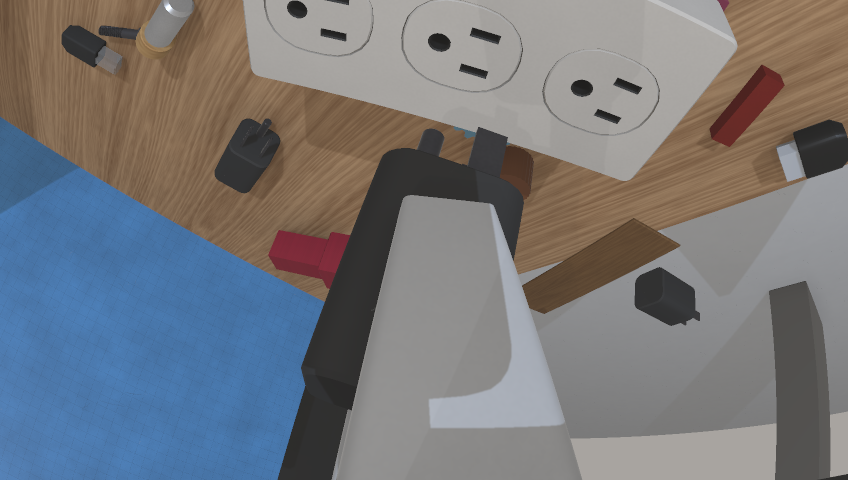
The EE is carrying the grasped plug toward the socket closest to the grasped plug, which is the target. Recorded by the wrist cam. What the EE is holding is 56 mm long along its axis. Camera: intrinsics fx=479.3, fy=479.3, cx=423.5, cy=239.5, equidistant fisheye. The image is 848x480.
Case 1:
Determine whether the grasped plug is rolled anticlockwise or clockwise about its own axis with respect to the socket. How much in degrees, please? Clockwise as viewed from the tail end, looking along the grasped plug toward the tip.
2 degrees clockwise
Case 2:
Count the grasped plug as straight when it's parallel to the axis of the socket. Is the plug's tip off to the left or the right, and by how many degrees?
The right, 2°
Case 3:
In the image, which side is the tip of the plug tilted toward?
Right
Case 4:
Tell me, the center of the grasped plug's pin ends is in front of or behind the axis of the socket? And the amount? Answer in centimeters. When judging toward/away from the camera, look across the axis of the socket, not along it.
0.30 cm in front
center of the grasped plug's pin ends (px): (460, 143)
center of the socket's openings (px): (460, 48)
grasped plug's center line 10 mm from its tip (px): (449, 180)
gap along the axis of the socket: 3.60 cm
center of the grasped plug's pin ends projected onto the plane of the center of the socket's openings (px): (483, 45)
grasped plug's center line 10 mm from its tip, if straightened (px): (451, 180)
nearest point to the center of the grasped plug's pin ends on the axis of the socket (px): (432, 146)
